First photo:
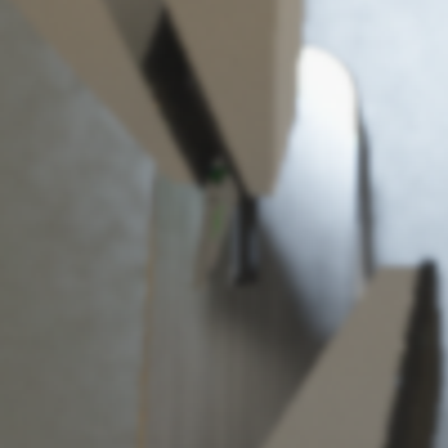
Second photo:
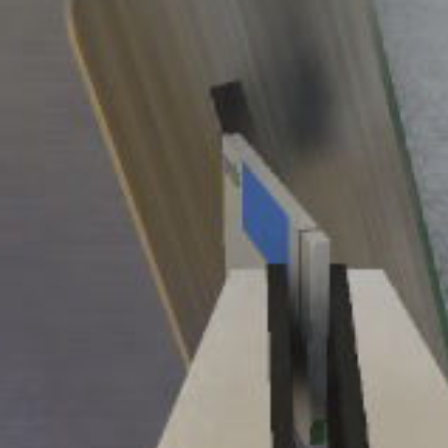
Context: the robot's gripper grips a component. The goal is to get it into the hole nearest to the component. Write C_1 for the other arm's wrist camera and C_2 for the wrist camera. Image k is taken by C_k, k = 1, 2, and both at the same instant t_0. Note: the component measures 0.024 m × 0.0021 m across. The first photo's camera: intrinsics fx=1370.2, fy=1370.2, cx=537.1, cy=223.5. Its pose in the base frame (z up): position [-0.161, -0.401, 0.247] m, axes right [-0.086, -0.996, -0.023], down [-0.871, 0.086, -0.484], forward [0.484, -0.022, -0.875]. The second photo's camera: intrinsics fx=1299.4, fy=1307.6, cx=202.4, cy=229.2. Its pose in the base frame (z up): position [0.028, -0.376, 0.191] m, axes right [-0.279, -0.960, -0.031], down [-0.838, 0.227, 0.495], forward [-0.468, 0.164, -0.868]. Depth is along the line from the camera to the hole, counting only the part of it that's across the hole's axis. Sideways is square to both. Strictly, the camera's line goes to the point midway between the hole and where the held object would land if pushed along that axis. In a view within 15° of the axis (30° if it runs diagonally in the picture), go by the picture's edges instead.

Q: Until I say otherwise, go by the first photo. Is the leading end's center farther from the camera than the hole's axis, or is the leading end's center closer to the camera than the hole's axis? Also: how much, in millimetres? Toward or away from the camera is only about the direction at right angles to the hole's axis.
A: Closer, 2.3 mm
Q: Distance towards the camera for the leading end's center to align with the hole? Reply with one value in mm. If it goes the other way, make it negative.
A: -2.3
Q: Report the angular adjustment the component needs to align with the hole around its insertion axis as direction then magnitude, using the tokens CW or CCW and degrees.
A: CCW 15.4
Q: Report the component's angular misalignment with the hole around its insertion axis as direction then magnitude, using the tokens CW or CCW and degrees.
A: CW 15.4
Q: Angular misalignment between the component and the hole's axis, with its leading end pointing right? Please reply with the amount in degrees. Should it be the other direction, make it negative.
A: -16.5
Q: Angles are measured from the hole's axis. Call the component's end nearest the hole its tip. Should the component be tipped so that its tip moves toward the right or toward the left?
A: Its tip should move toward the right.
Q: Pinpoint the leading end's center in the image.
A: (219, 228)
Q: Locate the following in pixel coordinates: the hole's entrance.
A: (246, 215)
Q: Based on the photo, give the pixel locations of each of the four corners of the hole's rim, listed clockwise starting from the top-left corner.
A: (236, 151), (258, 149), (256, 282), (233, 284)
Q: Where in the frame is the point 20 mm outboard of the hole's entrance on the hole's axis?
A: (219, 152)
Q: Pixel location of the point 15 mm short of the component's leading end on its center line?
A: (227, 181)
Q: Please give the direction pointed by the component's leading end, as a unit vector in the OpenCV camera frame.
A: [-0.28, 0.49, 0.82]
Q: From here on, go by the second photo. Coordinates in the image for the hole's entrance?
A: (252, 179)
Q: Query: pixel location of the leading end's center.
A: (232, 225)
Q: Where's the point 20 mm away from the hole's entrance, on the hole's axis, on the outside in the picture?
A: (253, 262)
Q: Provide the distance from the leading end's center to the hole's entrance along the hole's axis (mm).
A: 3.2 mm
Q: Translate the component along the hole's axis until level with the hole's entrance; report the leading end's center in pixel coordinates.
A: (232, 212)
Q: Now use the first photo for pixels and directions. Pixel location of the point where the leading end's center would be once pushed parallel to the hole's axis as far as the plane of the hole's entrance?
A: (223, 237)
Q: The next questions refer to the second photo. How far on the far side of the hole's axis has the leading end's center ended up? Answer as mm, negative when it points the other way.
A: 4.8
